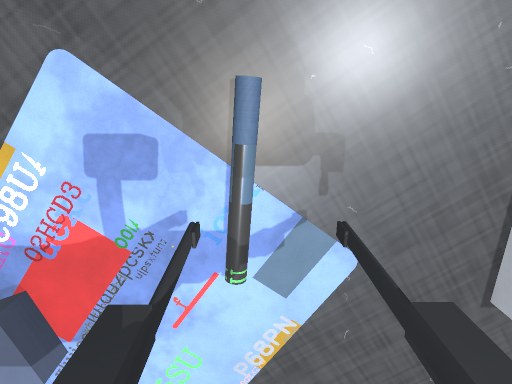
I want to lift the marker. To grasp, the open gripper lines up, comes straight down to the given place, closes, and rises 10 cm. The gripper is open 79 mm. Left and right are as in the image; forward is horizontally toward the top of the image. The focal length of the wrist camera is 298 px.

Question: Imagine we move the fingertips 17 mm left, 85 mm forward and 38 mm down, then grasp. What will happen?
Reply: It's held firmly, and lifts cleanly.

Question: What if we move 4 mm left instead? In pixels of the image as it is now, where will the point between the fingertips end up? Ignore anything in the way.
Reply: (262, 228)

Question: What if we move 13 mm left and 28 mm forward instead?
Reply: (246, 181)

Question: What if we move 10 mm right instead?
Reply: (286, 228)

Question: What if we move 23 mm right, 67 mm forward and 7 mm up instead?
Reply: (318, 108)

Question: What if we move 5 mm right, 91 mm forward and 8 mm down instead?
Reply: (279, 60)

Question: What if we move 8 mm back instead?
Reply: (268, 241)

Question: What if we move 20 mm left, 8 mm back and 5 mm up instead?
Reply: (233, 245)
